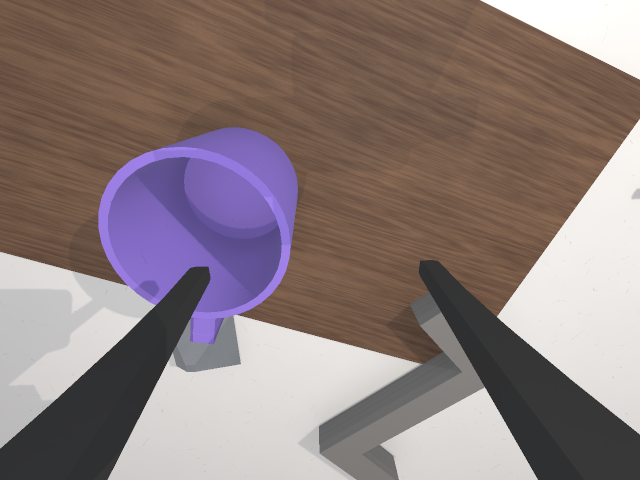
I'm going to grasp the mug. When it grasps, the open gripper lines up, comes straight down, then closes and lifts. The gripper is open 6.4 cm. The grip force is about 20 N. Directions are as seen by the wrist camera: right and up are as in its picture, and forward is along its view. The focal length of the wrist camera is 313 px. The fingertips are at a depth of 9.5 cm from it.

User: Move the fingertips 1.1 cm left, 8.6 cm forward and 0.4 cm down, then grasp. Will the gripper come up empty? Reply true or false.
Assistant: true

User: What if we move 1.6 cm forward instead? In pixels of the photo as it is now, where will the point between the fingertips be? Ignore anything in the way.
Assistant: (315, 264)

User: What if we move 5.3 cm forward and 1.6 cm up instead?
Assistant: (316, 224)

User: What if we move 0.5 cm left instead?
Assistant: (297, 269)

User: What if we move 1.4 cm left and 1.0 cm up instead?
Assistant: (270, 238)

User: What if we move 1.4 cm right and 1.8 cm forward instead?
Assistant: (354, 264)

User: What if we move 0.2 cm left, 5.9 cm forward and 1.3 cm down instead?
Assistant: (313, 284)

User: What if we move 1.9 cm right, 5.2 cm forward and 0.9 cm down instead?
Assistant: (356, 278)

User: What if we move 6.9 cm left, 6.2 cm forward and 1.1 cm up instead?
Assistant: (180, 235)
